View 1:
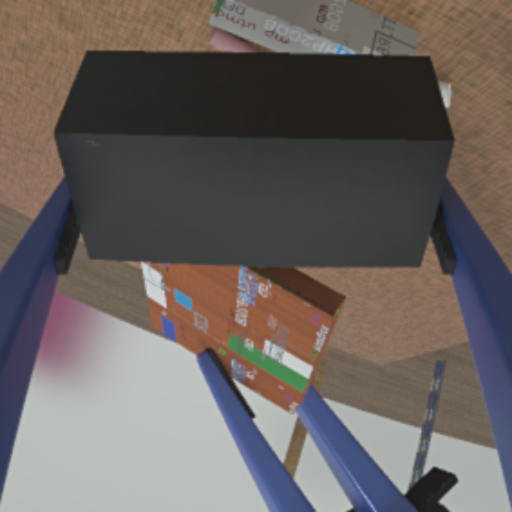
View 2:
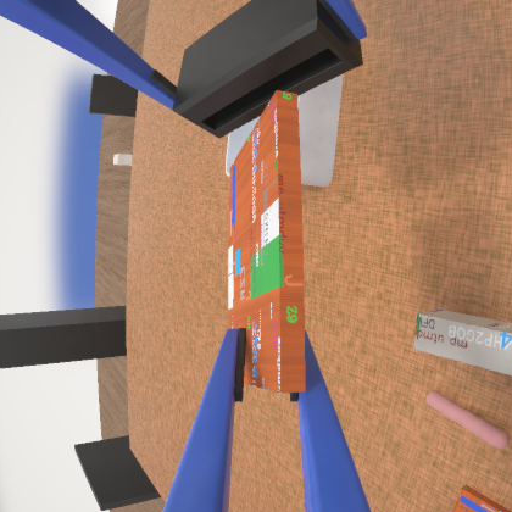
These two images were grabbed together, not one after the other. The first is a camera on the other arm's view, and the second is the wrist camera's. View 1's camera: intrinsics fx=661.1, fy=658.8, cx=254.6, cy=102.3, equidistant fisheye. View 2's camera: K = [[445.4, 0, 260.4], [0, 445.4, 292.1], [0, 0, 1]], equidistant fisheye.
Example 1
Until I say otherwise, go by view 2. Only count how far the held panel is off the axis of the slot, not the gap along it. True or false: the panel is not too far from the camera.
False
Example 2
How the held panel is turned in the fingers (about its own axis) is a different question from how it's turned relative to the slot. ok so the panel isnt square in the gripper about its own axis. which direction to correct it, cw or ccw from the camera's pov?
ccw
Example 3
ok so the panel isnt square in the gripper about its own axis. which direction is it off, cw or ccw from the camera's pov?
cw
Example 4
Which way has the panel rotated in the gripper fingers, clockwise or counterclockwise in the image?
Clockwise
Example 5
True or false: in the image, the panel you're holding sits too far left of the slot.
True
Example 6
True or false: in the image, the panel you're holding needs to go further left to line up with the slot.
False
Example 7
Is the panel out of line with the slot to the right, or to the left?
left
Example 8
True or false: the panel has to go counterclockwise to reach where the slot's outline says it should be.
False.
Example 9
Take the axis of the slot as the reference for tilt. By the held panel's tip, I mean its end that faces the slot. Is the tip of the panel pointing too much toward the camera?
Yes
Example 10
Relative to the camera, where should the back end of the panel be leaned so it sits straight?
Toward the camera
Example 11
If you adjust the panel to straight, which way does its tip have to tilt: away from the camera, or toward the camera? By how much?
Away from the camera, 9 degrees
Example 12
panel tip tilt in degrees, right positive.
-3
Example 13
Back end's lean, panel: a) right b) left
a
